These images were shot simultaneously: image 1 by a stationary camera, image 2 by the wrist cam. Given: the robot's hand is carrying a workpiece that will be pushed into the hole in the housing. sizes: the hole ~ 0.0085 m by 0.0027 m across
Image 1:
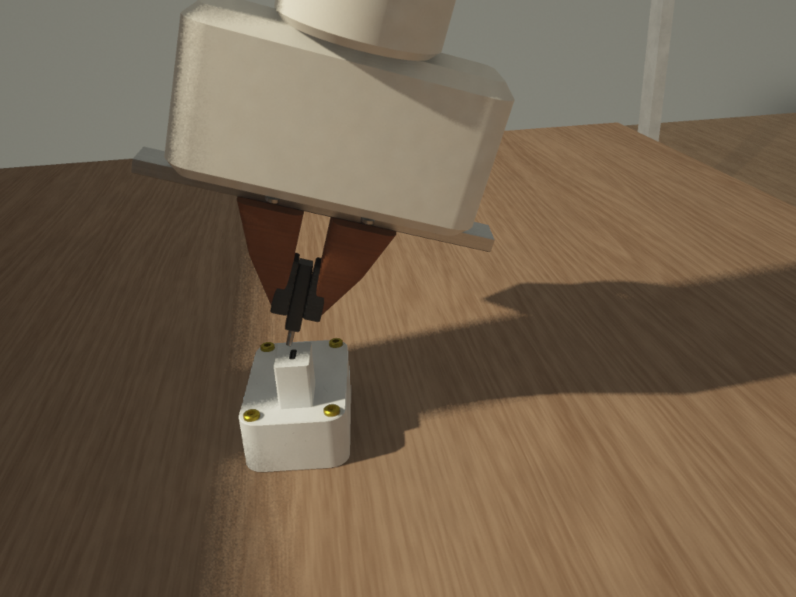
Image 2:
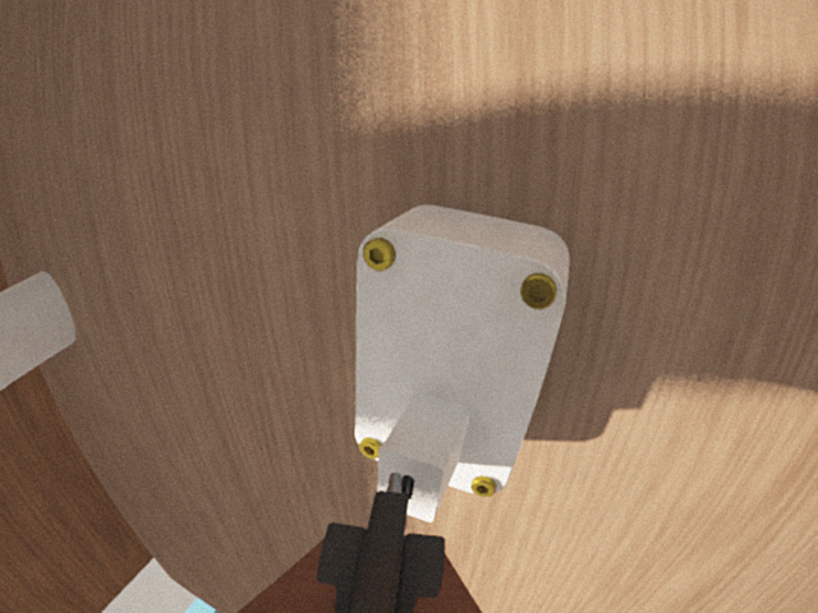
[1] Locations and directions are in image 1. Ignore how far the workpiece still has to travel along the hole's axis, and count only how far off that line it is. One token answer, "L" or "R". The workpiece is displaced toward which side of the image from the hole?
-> L

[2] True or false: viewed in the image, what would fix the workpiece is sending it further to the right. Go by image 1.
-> True

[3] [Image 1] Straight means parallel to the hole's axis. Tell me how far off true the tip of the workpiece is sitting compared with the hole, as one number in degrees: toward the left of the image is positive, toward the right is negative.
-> 18°

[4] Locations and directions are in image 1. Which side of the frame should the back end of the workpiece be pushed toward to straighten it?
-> Left

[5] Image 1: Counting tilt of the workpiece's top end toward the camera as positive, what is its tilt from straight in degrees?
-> -7°

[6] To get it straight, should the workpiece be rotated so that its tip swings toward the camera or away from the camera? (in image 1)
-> Away from the camera

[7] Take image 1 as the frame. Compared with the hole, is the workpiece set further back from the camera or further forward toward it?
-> Further back

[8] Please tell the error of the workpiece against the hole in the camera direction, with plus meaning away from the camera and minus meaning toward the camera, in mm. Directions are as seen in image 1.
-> +4 mm

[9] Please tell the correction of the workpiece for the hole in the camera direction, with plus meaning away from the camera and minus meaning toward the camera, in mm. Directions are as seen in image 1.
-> -4 mm
